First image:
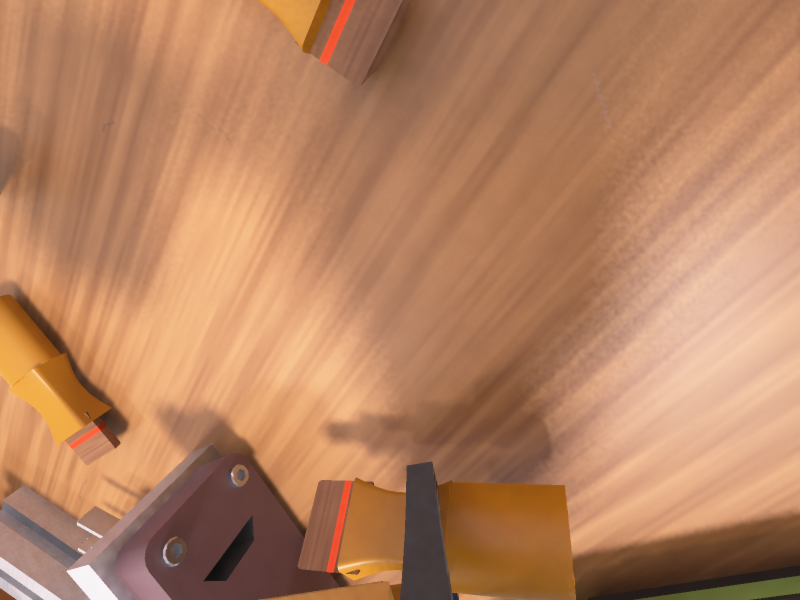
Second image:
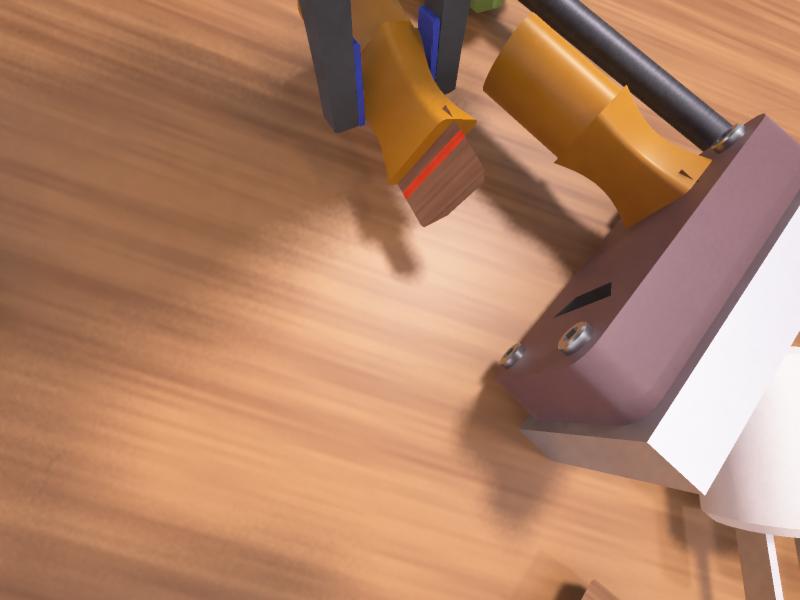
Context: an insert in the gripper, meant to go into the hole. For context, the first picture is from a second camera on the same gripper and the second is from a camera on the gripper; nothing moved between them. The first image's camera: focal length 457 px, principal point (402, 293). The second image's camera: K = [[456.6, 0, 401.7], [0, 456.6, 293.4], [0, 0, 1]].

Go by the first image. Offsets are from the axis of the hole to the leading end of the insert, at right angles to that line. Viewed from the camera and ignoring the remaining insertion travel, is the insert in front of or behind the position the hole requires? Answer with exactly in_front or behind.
in_front

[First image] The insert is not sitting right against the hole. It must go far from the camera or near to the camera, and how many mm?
Far from the camera, by 2.3 mm.

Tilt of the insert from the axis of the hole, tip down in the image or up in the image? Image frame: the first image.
up

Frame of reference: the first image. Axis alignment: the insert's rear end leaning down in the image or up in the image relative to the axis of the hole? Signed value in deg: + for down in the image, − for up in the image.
+14

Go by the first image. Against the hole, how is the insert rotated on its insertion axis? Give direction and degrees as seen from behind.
Anticlockwise 29°

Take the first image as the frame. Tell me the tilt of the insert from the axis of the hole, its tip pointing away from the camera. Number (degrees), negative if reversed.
-14

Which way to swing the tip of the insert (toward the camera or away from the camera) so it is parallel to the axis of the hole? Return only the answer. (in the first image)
away
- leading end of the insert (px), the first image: (312, 524)
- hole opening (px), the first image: (235, 552)
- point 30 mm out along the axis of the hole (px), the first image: (328, 530)
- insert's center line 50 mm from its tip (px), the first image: (563, 541)
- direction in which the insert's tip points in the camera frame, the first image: [-0.95, 0.10, 0.31]
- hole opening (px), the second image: (585, 299)
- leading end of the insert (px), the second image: (458, 200)
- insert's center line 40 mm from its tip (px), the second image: (355, 24)
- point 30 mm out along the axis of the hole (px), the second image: (458, 183)
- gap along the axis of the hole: 27.8 mm
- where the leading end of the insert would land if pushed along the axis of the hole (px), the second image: (578, 310)
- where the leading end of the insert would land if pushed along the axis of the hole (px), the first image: (226, 545)

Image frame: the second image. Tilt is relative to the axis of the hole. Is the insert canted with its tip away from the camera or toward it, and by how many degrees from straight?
Tip toward the camera, 12°

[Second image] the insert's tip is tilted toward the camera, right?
yes

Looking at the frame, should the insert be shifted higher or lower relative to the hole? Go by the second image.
Higher
